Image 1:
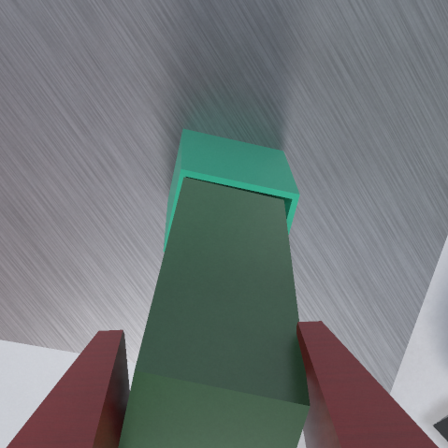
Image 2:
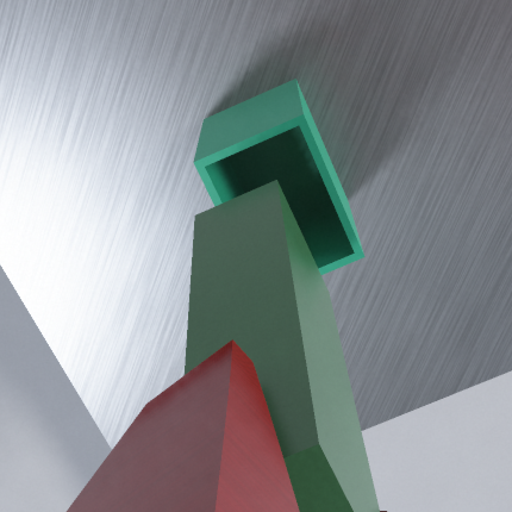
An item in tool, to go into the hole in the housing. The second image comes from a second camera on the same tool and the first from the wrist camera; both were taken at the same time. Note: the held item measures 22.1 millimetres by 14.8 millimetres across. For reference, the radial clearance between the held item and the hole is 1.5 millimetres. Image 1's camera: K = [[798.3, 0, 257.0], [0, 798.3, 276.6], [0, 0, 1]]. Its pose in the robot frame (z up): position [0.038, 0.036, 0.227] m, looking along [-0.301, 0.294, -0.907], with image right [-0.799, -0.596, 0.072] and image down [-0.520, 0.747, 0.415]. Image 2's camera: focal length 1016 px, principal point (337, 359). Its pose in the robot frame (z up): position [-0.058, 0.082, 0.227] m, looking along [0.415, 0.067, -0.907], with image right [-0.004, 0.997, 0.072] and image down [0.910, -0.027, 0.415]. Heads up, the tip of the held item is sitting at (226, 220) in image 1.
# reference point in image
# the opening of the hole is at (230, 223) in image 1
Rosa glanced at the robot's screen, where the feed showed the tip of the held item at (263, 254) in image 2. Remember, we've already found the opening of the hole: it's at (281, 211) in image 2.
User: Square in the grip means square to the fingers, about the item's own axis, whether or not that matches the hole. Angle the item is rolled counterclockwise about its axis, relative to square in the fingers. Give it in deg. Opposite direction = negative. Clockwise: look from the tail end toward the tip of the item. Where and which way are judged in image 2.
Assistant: -14
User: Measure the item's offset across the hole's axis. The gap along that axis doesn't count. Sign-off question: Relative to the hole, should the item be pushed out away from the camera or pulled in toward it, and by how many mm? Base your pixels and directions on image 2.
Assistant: In toward the camera, 4 mm
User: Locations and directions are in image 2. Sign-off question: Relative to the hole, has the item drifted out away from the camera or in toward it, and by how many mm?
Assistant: Out away from the camera, 4 mm
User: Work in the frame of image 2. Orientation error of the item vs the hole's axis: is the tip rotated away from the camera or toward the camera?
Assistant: toward
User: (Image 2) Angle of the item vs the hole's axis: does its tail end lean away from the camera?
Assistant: yes
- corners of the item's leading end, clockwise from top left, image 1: (183, 176), (283, 200), (267, 261), (170, 239)
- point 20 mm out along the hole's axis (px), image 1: (234, 257)
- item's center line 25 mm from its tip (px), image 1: (223, 265)
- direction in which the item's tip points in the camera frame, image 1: [-0.01, -0.41, 0.91]
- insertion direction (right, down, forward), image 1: [-0.07, -0.41, 0.91]
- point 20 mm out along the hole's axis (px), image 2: (284, 246)
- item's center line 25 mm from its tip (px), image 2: (270, 318)
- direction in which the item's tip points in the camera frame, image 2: [-0.10, -0.46, 0.88]
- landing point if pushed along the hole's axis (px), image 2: (263, 234)
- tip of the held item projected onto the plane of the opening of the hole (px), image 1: (224, 202)
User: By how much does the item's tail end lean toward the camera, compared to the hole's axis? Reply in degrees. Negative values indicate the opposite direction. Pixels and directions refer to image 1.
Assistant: +1
